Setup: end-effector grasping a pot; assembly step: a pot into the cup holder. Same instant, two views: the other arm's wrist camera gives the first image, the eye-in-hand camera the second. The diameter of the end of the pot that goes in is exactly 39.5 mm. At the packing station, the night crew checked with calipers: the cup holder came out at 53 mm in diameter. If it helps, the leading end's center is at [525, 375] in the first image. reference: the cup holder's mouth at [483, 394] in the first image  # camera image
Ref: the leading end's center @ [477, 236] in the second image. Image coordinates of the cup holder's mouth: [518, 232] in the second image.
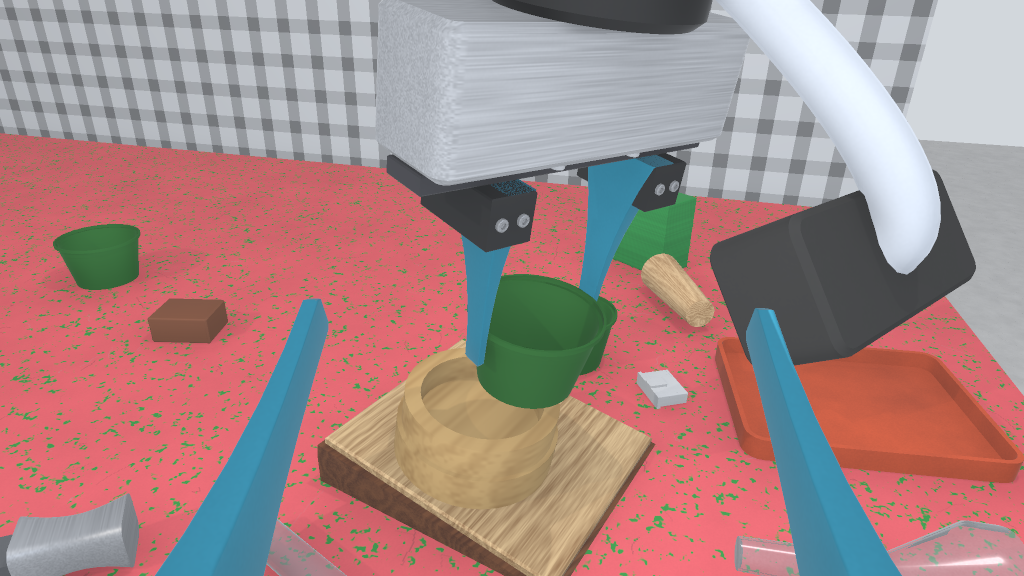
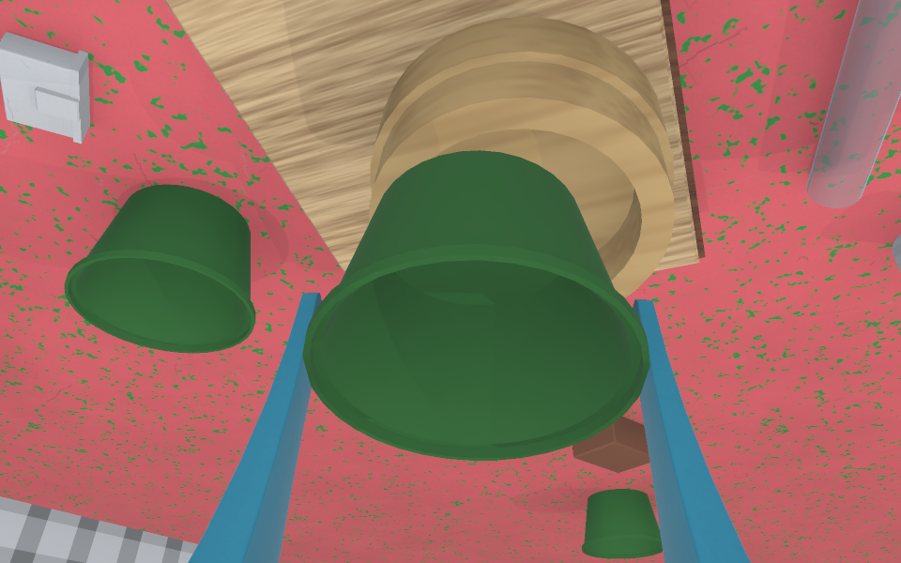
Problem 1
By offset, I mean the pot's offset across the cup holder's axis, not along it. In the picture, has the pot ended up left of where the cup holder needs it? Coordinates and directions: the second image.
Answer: Yes

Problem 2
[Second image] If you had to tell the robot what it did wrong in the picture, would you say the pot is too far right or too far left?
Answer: I'd say it's too far left.

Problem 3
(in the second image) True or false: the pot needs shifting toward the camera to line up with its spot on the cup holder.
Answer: False

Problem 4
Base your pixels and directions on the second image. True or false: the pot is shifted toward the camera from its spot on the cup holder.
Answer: True
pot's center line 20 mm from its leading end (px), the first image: [532, 336]
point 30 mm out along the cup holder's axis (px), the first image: [494, 337]
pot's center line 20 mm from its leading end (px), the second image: [475, 316]
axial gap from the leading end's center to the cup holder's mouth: 16.8 mm
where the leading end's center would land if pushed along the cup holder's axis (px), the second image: [481, 182]
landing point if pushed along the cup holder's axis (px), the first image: [518, 407]
